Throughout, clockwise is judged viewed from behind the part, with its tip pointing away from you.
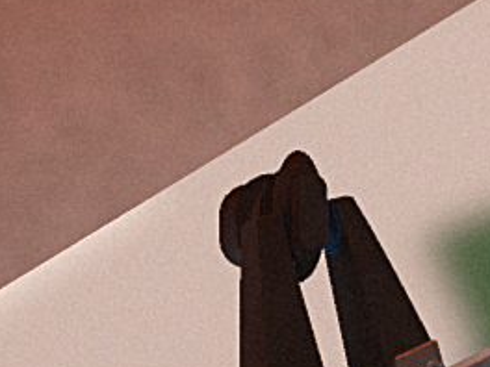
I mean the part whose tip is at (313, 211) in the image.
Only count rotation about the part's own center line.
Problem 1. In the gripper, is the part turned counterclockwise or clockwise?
counterclockwise
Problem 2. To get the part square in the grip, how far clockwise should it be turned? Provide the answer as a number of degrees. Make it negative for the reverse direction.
12
